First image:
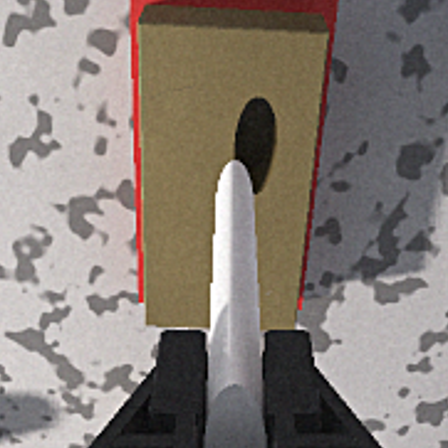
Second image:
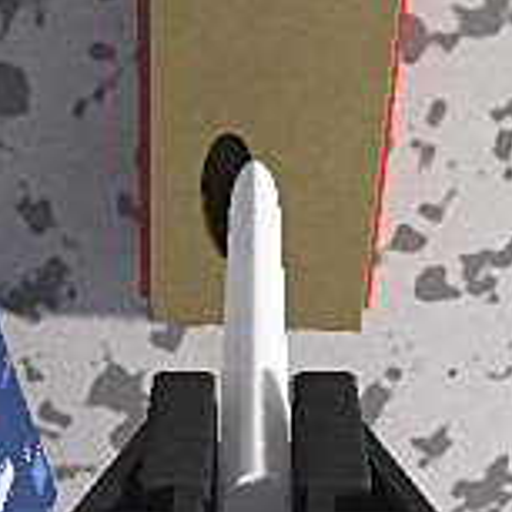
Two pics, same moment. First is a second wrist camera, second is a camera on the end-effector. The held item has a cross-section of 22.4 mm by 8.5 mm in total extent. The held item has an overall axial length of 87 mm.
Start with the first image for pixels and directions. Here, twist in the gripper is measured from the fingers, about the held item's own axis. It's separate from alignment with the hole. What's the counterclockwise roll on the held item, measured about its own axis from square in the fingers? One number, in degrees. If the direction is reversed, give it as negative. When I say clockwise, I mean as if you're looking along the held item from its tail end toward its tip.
0

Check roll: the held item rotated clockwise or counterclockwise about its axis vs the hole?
counterclockwise

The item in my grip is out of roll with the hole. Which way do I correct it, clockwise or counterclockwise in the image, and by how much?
Clockwise, by 3°.

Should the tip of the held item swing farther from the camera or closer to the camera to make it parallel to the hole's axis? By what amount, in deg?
2° closer

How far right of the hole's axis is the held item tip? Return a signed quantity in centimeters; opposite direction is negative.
-0.55

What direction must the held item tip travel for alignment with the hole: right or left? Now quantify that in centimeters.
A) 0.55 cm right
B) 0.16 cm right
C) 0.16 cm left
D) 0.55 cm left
A

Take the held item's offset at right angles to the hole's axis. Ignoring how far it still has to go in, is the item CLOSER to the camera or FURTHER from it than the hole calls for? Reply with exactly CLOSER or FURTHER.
FURTHER

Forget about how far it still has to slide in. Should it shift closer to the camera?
Yes
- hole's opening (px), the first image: (255, 147)
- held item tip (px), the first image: (235, 209)
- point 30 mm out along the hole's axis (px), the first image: (259, 195)
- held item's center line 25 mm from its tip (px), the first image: (235, 256)
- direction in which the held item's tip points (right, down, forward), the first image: [0.00, -0.60, 0.80]
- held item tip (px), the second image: (254, 226)
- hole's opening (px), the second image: (227, 197)
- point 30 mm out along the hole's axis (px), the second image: (223, 258)
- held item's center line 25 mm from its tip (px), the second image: (254, 292)
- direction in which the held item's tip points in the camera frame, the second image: [0.00, -0.60, 0.80]
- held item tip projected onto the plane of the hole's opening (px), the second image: (254, 174)
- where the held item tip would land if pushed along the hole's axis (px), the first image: (234, 165)
